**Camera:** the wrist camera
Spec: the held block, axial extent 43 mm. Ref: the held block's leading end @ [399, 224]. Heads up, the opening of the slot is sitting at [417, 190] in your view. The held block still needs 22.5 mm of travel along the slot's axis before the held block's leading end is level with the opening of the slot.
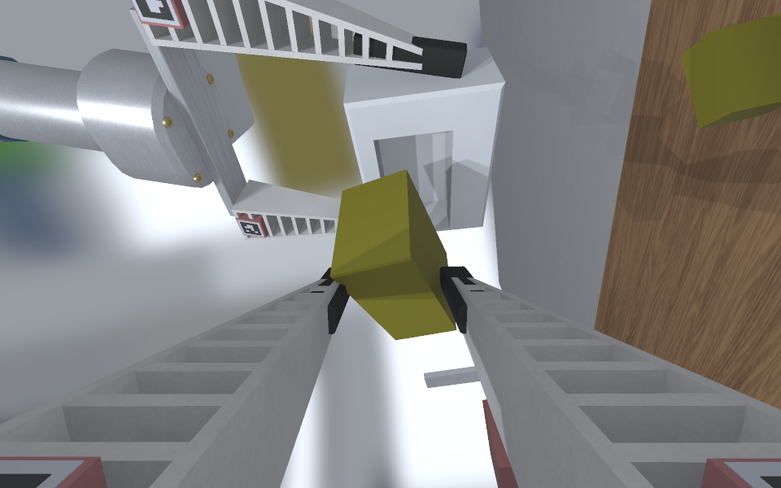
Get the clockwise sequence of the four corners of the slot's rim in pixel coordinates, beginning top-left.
[373, 140], [453, 130], [449, 227], [390, 233]

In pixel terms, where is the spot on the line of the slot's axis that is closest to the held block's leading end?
[421, 222]

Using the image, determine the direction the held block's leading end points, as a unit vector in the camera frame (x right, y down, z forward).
[0.00, -0.78, 0.63]

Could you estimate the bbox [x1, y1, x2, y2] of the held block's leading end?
[342, 169, 446, 265]

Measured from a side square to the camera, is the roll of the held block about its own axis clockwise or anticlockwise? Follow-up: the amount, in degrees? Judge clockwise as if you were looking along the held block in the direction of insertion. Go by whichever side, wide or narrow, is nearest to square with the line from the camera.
Anticlockwise, 20.9°

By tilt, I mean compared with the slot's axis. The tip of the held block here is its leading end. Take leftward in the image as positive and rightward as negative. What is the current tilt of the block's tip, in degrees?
-2.0°

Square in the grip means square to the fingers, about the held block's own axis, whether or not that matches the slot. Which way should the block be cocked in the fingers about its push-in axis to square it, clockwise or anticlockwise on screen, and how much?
clockwise, 21.8°

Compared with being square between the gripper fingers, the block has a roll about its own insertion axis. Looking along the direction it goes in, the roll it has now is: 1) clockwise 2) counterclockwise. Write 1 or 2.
2

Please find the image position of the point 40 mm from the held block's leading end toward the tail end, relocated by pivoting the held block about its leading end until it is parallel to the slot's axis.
[405, 300]

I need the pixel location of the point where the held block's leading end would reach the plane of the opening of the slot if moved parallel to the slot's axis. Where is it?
[397, 192]

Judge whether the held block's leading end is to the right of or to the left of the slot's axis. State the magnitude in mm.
Left, 10.0 mm

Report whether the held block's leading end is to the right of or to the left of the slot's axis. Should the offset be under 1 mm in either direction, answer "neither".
Left

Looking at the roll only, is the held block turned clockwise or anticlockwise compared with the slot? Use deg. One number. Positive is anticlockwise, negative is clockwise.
16.1

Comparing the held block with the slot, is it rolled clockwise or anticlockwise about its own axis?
Anticlockwise

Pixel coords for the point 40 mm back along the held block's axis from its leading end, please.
[401, 299]
